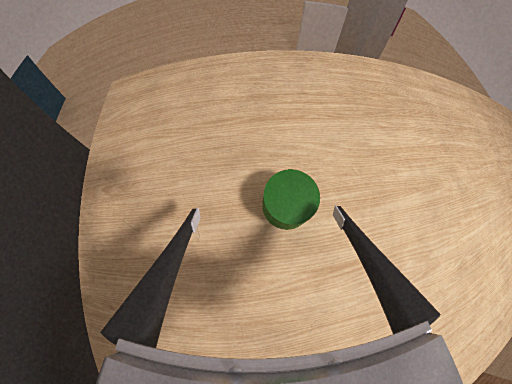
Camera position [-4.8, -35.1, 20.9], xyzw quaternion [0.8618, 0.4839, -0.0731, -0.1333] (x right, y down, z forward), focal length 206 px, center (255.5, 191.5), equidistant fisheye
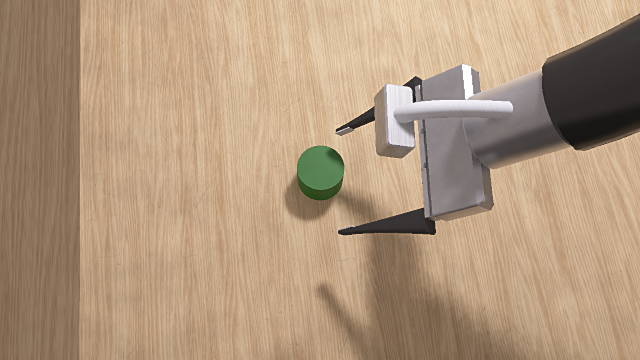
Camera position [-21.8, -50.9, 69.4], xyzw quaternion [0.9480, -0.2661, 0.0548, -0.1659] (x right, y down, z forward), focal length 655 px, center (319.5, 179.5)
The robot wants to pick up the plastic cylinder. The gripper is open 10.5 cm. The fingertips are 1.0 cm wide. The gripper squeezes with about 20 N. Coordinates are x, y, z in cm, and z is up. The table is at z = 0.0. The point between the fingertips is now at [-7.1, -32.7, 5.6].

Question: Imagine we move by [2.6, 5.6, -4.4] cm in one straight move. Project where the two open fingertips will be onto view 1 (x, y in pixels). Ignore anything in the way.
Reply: [274, 215] and [369, 211]

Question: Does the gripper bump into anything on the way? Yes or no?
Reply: Yes
